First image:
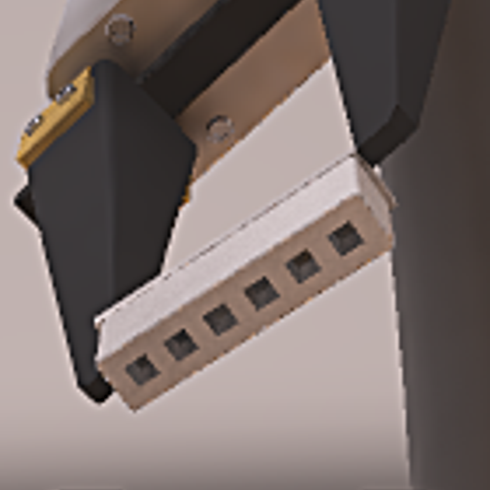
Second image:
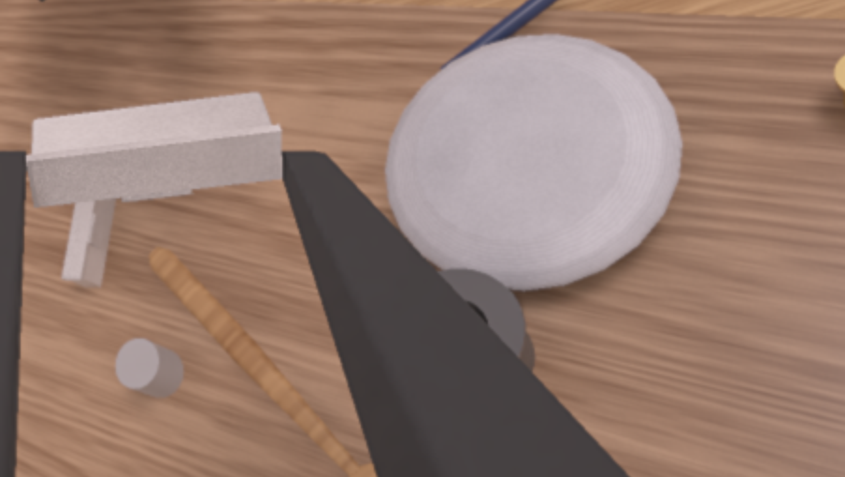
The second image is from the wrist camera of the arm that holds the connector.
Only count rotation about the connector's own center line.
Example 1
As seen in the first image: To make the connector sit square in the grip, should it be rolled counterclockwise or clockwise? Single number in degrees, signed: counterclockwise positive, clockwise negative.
8.0
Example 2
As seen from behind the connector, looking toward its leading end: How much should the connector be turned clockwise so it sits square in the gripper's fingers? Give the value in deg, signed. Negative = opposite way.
8.0
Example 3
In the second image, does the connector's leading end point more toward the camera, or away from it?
Away
